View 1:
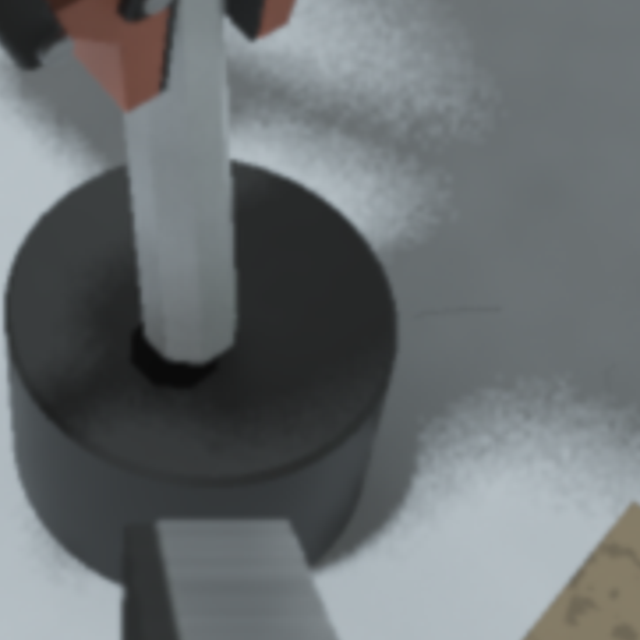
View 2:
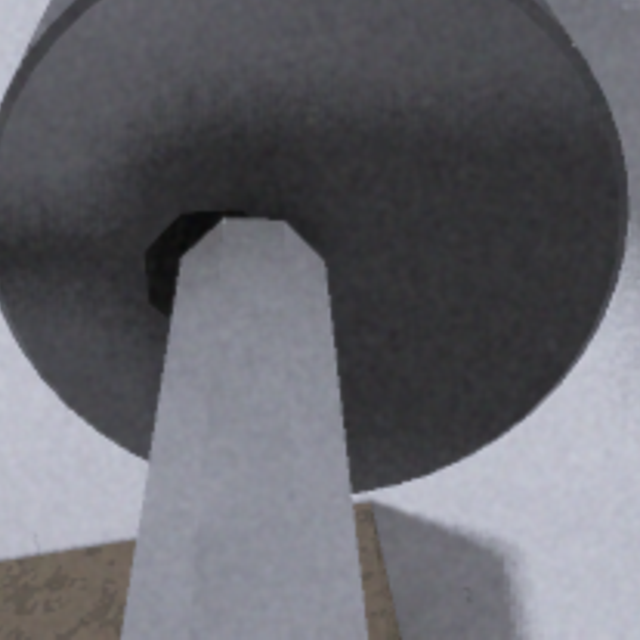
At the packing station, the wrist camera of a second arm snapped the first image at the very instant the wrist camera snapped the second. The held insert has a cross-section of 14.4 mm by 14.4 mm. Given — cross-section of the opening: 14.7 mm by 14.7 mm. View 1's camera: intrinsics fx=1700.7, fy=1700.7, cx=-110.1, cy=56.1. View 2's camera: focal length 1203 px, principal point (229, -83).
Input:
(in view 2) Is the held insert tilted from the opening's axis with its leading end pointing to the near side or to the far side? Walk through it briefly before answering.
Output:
Leading end at (252, 285)
30 mm back along its center line: (248, 460)
If it were straight, that would be at (250, 505)
The difference has a component of 42.1 px to the near side
At about 10.82 px/mm, that's 42.1 / 10.82 = 3.9 mm
Its back end leans asin(3.9 / 30) = 7° that way, so its leading end points to the far side
Answer: far side
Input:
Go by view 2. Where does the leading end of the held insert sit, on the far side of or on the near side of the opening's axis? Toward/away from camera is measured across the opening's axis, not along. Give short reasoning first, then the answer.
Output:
View 2: leading end at (252, 285), opening at (216, 274)
View 1: leading end at (190, 328), opening at (174, 350)
Let g be the gap along the axis, d the offset away from view 2's camera, and s the offset to the right in view 2
s ≈ 3.7 mm
In view 2 it looks 0.8 mm out along the axis: 0.54 g + 0.84 d - 0.02 s = 0.8
In view 1 it looks 3.8 mm out along the axis: 0.52 g - 0.66 d + 0.55 s = 3.8
Solving: g = 2.6 mm, d = -0.6 mm
Answer: near side
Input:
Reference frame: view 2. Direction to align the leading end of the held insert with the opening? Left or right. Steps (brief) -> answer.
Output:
Leading end at (252, 285), opening at (216, 274)
Gap along the axis ≈ 2.7 mm
Pushed straight in, it lands at (252, 270)
Its miss has a component of 36.0 px right
Scale that way ≈ 9.63 px/mm
Offset = 36.0 / 9.63 = 3.7 mm
Answer: left
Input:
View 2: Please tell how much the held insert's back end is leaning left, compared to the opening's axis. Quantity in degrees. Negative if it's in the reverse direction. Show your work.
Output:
Leading end at (252, 285)
30 mm back along its center line: (248, 460)
If it were straight, that would be at (250, 505)
The difference has a component of 3.3 px left
At about 12.93 px/mm, that's 3.3 / 12.93 = 0.3 mm
Its back end leans asin(0.3 / 30) = 1° that way, so its leading end points right
Answer: 1
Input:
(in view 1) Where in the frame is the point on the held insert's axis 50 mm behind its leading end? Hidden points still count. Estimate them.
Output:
(176, 120)
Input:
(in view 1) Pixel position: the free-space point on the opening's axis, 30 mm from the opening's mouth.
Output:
(181, 249)
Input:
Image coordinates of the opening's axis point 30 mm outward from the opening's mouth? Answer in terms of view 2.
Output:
(203, 484)
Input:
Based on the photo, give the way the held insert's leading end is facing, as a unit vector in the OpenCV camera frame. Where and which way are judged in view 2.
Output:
[0.03, -0.15, 0.99]
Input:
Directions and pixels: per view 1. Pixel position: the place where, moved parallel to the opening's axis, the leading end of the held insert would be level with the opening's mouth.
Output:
(190, 336)
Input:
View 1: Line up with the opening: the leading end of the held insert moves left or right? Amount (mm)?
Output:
left, 2.5 mm
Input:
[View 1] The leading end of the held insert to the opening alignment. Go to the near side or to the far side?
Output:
near side
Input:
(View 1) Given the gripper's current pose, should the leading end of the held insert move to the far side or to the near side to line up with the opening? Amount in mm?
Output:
near side, 2.9 mm
